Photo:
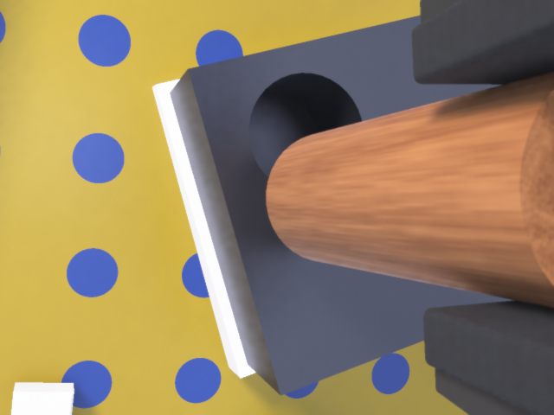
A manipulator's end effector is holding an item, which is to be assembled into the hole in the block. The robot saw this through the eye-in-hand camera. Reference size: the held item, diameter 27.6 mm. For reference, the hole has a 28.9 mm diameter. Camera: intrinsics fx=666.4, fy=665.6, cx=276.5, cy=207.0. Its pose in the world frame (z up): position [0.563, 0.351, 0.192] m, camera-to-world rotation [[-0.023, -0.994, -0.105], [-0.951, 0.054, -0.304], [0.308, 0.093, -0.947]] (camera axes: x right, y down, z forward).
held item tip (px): (326, 197)
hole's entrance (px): (307, 133)
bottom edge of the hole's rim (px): (318, 192)
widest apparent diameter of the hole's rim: 121 px
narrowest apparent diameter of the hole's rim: 113 px
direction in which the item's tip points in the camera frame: [-0.34, 0.00, 0.94]
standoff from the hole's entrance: 16.1 mm
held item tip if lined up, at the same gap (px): (332, 125)
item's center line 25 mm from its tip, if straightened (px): (376, 195)
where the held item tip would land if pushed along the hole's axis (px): (302, 198)

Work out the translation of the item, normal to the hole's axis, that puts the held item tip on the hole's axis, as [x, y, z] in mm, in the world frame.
[15.4, -2.0, -1.4]

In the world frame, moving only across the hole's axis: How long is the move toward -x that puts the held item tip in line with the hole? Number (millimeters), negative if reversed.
-15.4

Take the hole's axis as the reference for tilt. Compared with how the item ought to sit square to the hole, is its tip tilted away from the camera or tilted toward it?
Toward it

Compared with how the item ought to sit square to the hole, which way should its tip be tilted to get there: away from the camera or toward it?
Away from the camera

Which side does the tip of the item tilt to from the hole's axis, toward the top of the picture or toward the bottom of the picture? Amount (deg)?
1° up

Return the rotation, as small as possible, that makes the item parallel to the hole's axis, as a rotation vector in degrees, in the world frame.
[-3, 0, 0]

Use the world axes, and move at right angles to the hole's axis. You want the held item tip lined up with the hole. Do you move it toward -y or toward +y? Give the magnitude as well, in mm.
2.0 mm -y

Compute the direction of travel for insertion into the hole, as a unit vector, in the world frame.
[-0.10, -0.02, -1.00]

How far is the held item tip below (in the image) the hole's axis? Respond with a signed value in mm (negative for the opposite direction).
15.0

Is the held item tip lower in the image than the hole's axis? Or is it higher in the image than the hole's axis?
lower

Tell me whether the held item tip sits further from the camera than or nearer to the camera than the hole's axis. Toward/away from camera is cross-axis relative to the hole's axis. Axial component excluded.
nearer

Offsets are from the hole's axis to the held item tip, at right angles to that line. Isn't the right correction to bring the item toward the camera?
No
